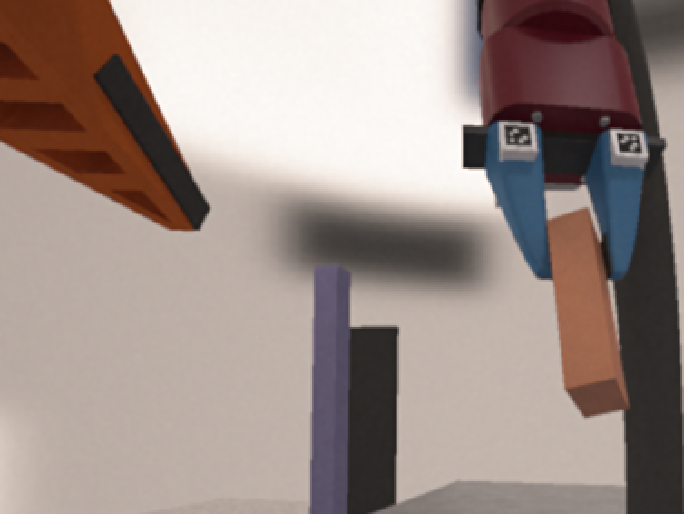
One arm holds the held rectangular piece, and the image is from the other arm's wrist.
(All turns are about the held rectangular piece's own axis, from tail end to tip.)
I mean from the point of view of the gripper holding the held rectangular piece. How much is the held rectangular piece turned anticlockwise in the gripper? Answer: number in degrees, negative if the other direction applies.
-28
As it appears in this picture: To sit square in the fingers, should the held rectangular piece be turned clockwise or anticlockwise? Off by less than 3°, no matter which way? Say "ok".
Clockwise
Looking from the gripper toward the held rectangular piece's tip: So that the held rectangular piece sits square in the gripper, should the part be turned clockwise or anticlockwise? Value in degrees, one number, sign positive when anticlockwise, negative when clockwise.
28
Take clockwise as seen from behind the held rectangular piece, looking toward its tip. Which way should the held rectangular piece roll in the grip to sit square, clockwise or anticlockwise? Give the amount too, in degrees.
Anticlockwise, 28°
